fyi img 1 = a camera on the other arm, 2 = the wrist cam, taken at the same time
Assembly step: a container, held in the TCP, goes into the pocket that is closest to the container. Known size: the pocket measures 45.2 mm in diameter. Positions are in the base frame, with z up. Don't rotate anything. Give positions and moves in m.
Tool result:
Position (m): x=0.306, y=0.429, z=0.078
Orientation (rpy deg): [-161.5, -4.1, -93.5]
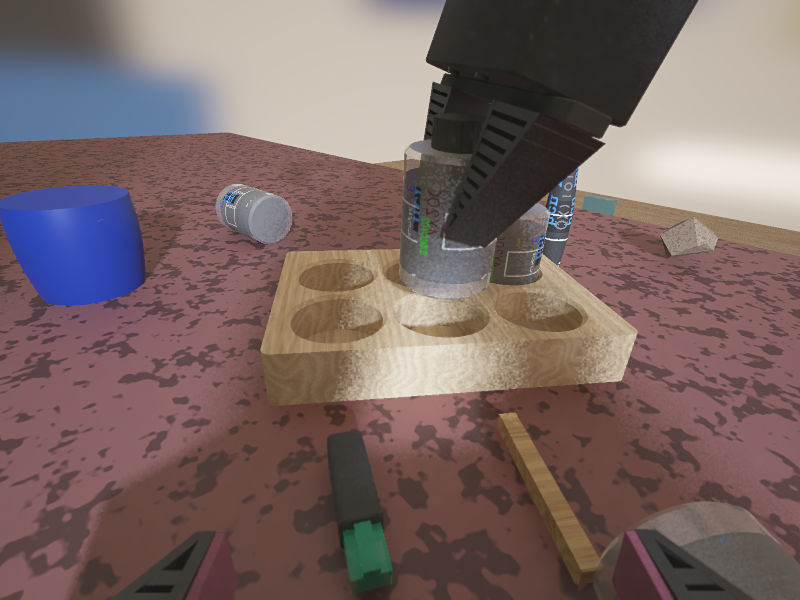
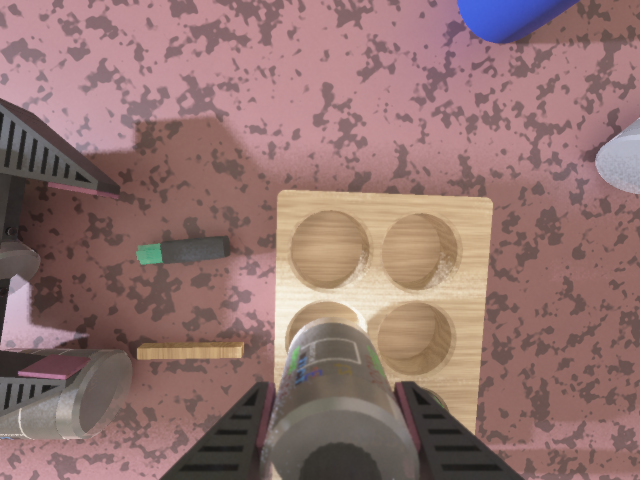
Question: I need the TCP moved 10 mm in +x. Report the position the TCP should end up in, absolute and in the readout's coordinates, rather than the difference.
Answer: x=0.316, y=0.429, z=0.078
